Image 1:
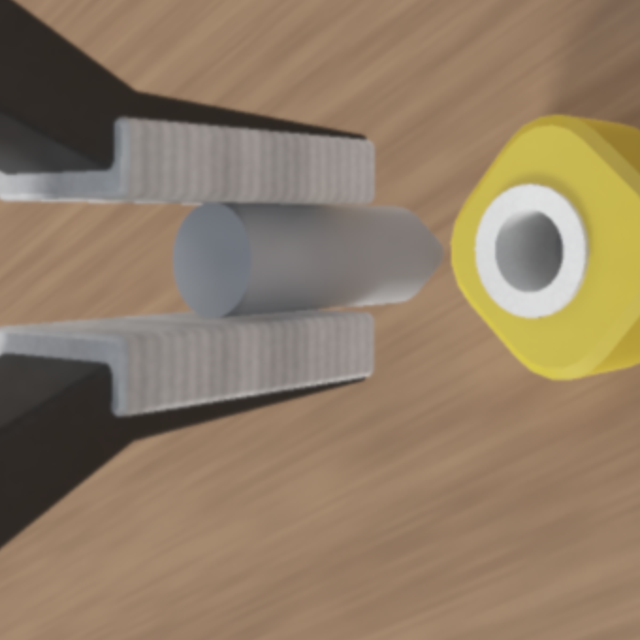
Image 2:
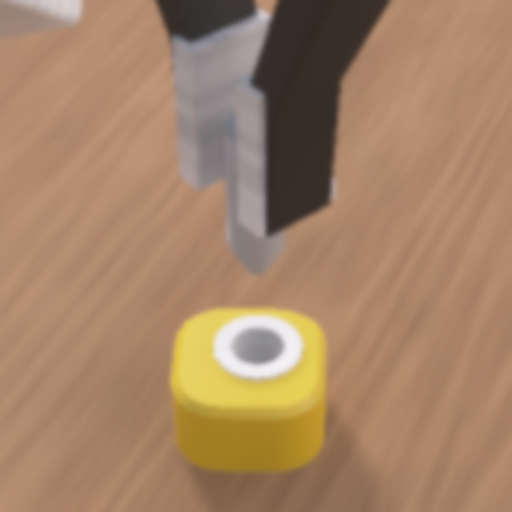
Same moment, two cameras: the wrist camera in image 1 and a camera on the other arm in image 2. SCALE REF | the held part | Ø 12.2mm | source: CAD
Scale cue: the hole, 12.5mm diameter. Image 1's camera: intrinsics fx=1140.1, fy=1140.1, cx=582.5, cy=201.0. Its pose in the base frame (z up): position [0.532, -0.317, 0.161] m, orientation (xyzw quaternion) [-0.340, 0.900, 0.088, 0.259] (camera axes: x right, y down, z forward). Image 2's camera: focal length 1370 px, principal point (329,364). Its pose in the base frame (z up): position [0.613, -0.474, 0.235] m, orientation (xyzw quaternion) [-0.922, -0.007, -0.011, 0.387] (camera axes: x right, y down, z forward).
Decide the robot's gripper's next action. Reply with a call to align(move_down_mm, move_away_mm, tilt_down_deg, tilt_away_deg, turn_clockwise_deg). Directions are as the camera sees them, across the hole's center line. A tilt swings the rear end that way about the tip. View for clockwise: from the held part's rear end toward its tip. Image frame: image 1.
align(0.1, 0.1, 0, 0, 0)

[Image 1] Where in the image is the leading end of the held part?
(431,253)

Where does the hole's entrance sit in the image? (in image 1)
(528,250)

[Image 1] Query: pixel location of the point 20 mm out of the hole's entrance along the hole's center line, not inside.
(444,253)

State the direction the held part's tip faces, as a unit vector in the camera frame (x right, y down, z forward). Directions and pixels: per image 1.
[0.53, 0.02, 0.85]

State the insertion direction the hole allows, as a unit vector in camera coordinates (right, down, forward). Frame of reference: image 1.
[0.53, 0.02, 0.85]

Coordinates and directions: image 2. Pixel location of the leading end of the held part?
(256,268)

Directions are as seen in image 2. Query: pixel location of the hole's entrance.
(257,345)

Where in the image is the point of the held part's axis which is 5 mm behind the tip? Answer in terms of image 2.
(256,250)

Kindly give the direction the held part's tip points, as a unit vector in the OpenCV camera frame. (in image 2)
[-0.03, 0.71, 0.70]

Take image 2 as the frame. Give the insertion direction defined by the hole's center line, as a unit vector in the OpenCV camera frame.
[-0.03, 0.71, 0.70]

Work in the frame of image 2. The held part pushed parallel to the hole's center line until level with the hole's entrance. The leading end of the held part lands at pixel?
(257,346)

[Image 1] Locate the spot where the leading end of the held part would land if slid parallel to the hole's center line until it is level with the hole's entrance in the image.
(529,250)

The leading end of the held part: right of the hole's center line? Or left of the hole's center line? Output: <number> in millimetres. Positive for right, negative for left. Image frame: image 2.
0
